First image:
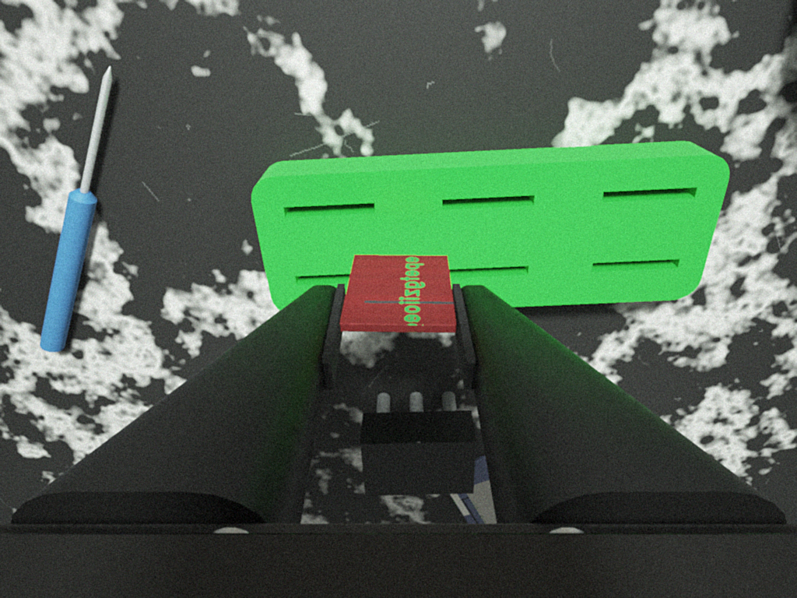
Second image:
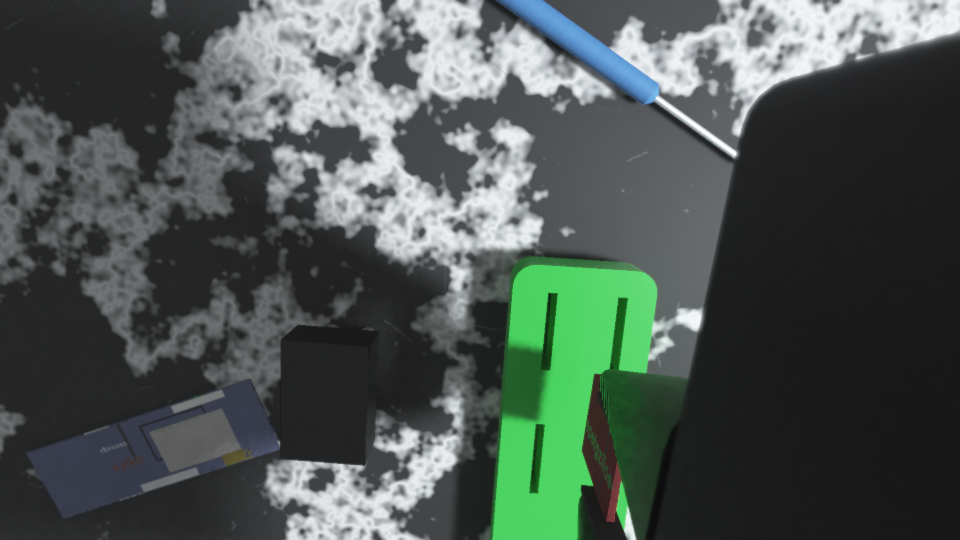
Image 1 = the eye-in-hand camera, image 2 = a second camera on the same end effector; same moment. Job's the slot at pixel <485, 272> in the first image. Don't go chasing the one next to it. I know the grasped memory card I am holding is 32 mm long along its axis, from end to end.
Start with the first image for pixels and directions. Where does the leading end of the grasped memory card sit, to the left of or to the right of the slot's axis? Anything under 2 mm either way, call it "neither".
left
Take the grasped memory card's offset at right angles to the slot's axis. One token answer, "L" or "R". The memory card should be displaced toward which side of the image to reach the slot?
R
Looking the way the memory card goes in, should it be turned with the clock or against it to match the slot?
Against it
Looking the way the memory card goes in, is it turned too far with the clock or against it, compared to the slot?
With it
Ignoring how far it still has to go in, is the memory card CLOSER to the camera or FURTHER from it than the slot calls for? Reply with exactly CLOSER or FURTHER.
CLOSER
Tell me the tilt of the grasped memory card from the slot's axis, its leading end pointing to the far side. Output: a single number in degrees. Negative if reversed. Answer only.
-1
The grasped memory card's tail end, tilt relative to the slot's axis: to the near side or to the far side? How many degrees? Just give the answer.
far side, 1°
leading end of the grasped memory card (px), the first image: [400, 258]
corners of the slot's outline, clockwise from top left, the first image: [442, 269], [528, 265], [528, 274], [442, 278]
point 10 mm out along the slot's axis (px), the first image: [490, 288]
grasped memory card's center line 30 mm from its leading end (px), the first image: [398, 323]
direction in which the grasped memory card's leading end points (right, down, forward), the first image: [0.02, -0.52, 0.86]
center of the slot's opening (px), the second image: [536, 459]
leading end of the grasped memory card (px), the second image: [591, 412]
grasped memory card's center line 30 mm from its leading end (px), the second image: [616, 470]
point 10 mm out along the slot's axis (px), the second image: [540, 477]
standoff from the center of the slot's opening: 13.4 mm
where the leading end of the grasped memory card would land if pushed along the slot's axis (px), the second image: [582, 392]
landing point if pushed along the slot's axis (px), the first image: [400, 237]
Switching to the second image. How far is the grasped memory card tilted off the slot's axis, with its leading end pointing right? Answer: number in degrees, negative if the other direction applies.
0
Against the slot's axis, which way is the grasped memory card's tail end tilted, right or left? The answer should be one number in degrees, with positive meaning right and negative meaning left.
0
